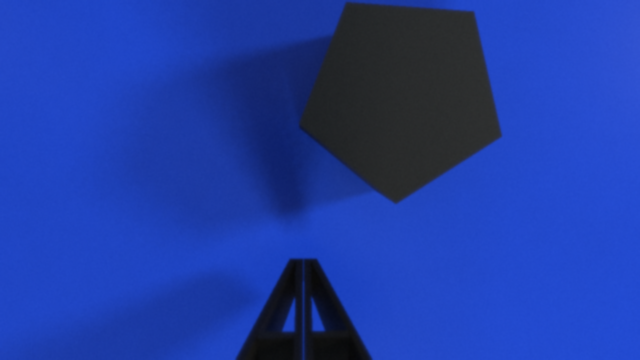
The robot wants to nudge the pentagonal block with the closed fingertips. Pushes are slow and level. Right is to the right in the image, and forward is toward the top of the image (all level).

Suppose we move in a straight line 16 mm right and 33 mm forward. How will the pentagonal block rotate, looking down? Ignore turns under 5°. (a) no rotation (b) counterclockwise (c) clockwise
a

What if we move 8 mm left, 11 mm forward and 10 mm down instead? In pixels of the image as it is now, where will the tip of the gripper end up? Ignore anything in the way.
[272, 226]
